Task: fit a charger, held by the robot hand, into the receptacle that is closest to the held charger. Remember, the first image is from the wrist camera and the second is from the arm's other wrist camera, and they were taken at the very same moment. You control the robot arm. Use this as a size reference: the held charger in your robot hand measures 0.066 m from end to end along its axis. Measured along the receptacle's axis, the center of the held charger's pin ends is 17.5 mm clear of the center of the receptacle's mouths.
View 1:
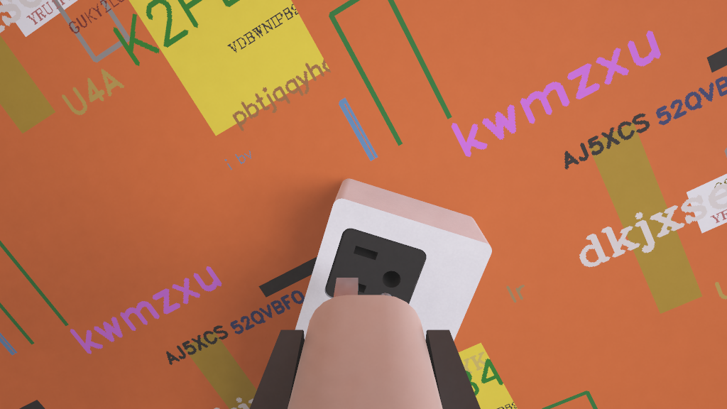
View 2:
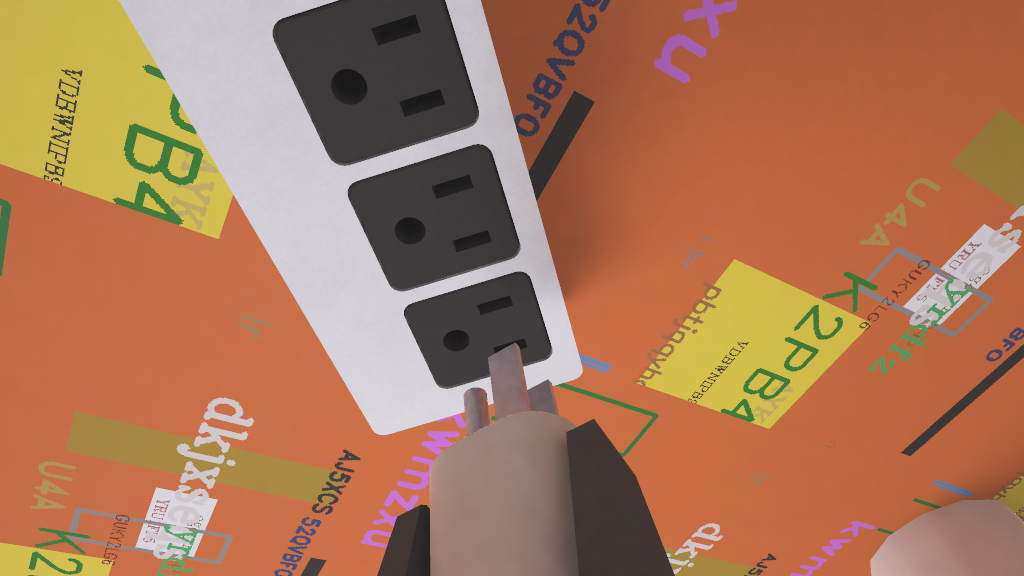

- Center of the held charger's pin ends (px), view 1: x=365, y=299
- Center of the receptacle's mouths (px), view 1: x=374, y=274
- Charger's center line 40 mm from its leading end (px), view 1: x=365, y=387
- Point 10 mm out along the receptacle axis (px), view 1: x=373, y=288
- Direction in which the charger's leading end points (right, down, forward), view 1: [0.00, -0.23, 0.97]
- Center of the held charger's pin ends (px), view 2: x=499, y=380
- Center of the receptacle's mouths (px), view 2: x=481, y=333
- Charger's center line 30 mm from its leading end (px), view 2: x=517, y=514
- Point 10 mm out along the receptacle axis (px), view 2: x=485, y=362
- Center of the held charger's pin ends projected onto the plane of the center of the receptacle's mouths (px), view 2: x=490, y=328
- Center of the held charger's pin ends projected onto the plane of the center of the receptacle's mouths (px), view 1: x=367, y=273
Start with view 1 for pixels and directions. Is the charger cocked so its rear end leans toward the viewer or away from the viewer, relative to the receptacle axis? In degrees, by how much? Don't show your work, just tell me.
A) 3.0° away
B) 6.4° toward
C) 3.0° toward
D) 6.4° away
C
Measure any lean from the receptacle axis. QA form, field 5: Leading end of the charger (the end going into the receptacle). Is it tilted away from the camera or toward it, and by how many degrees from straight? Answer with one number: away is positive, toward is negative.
3.0°
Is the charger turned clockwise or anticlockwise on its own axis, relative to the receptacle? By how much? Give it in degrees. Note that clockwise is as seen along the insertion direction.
Anticlockwise, 17.4°
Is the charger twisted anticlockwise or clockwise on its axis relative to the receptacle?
Anticlockwise
